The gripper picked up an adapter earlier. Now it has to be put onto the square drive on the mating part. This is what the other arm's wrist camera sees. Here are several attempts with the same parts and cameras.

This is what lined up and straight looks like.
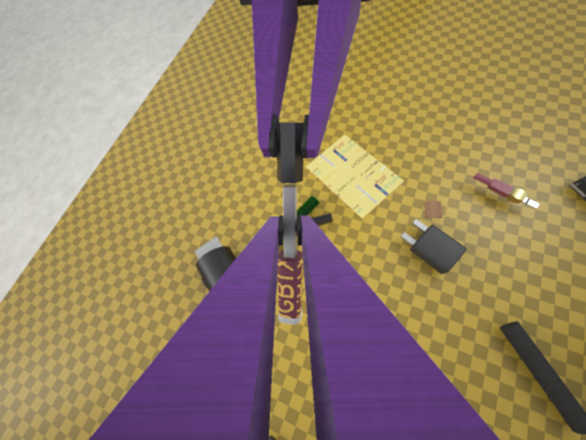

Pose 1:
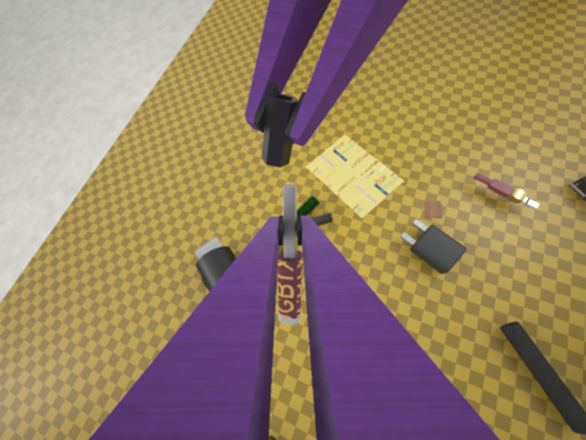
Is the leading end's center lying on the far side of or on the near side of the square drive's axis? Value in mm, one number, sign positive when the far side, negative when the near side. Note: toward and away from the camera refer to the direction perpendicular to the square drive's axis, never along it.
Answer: -6.2
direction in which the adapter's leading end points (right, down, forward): [-0.17, 0.78, 0.61]
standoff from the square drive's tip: 13.2 mm

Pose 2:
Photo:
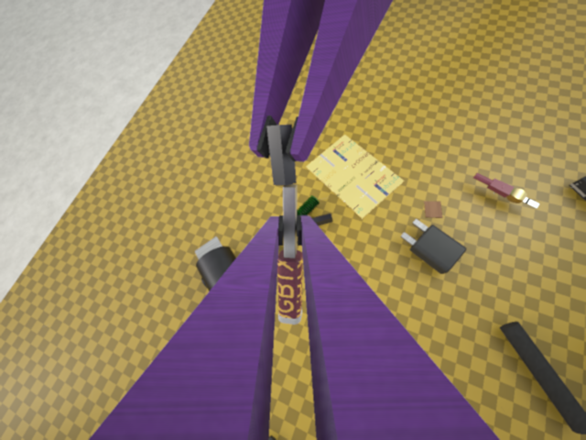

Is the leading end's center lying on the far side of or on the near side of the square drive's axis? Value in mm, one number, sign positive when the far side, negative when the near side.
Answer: 0.3
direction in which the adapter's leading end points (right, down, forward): [0.08, 0.93, 0.36]
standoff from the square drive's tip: 1.4 mm

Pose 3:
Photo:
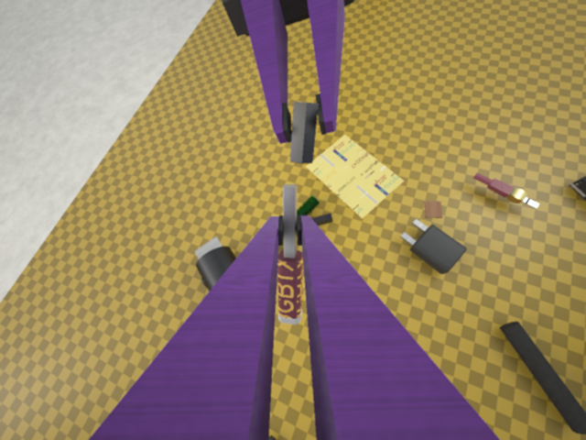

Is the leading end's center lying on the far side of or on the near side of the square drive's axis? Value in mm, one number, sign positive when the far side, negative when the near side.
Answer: 7.0
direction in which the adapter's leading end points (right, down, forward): [-0.07, 0.92, 0.38]
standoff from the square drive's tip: 11.0 mm
